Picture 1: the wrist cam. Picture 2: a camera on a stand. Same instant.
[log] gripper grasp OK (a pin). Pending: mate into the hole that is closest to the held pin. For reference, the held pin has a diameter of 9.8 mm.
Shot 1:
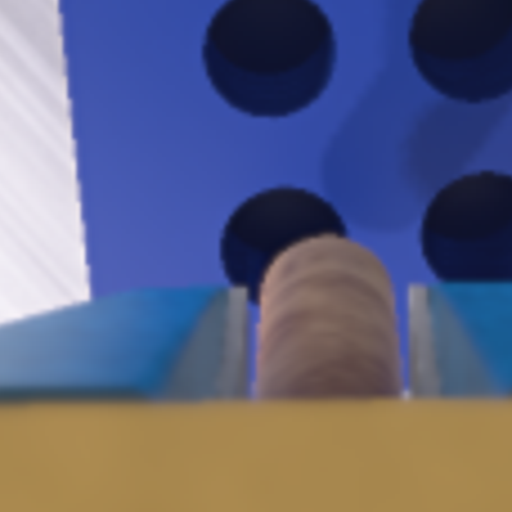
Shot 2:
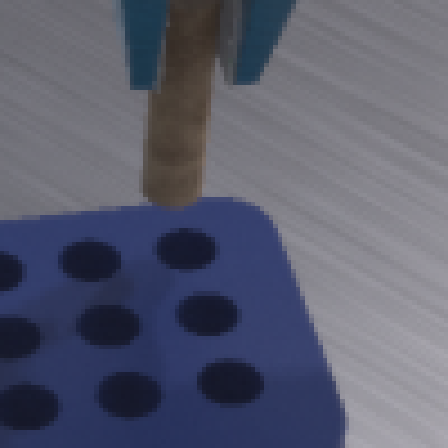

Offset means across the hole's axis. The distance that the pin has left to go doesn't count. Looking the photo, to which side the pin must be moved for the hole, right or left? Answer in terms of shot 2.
Right
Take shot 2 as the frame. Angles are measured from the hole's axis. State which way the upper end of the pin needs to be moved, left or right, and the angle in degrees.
Left, 2 degrees
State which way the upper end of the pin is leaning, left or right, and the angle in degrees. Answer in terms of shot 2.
Right, 2 degrees
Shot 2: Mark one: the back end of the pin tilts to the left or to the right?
right
